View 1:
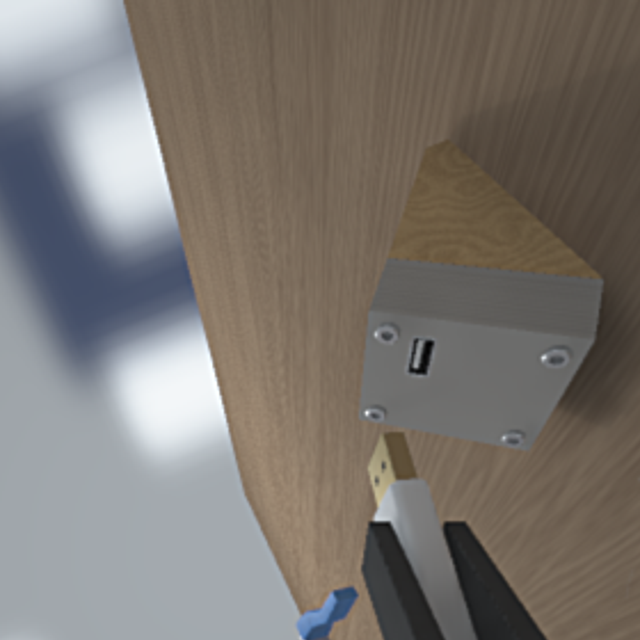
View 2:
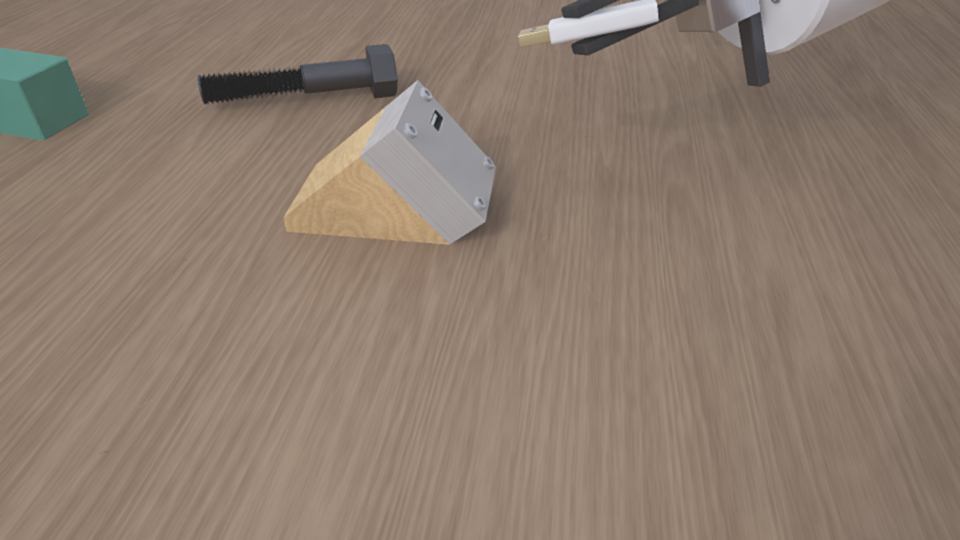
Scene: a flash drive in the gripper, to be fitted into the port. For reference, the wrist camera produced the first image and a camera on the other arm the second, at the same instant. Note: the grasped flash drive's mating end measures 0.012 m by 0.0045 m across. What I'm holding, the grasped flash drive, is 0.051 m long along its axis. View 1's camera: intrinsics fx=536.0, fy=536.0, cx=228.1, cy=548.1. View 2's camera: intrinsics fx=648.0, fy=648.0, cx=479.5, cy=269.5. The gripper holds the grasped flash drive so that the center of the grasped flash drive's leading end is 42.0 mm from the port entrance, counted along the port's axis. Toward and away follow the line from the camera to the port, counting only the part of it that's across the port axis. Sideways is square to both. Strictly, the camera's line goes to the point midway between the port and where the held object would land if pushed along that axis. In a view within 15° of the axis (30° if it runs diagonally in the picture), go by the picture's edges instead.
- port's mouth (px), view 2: (436, 120)
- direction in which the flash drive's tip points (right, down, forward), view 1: [-0.10, -0.89, 0.44]
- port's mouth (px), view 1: (420, 357)
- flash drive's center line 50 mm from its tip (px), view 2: (652, 10)
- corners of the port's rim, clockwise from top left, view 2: (435, 108), (443, 117), (438, 131), (429, 122)
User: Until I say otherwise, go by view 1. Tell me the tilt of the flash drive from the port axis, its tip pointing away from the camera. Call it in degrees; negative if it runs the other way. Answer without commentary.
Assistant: 2
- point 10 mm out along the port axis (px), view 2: (455, 106)
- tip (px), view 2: (520, 38)
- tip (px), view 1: (384, 449)
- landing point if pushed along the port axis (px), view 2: (441, 100)
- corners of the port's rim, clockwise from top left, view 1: (414, 337), (435, 340), (426, 375), (407, 372)
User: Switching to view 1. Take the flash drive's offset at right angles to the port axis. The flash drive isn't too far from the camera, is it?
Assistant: No, it isn't.
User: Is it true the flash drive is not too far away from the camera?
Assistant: Yes
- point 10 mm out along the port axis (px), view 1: (412, 386)
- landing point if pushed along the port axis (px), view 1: (428, 304)
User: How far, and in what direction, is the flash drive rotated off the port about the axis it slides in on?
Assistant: 9 degrees clockwise
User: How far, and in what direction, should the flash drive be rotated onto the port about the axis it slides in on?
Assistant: 9 degrees counterclockwise
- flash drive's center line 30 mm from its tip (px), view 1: (422, 583)
